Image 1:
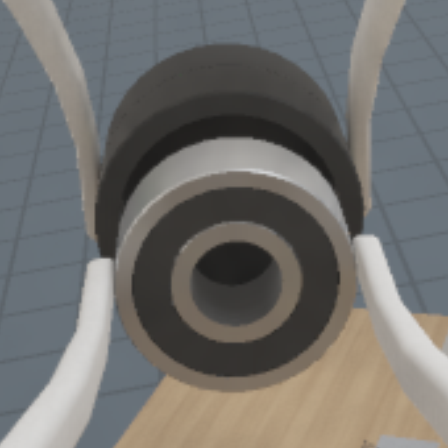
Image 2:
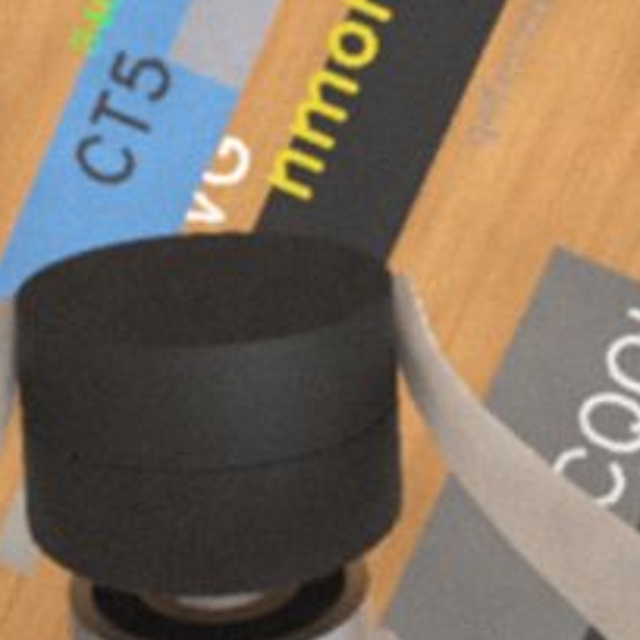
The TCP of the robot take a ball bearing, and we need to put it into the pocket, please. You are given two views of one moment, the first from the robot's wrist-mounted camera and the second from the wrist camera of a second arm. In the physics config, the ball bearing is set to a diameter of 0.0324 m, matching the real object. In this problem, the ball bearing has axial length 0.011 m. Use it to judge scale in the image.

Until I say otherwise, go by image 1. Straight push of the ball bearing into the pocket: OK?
Yes. It's lined up and straight, so push it straight in.
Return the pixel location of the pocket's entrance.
(230, 219)
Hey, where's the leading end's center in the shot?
(232, 245)
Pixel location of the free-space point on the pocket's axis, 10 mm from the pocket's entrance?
(233, 251)
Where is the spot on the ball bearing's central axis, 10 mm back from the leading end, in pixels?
(235, 280)
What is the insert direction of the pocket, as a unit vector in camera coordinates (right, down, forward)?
[-0.07, -0.21, 0.98]
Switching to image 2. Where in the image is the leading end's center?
(218, 577)
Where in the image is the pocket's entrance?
(214, 501)
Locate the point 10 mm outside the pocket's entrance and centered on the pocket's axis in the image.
(219, 592)
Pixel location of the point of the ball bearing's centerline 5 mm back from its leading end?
(221, 623)
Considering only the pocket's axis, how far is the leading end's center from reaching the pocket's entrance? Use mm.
8.3 mm
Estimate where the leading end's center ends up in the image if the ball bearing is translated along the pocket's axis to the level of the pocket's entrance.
(214, 501)
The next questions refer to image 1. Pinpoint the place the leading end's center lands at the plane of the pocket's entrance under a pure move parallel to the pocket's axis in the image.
(230, 219)
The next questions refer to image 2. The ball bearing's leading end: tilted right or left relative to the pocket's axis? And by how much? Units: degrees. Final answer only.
0°
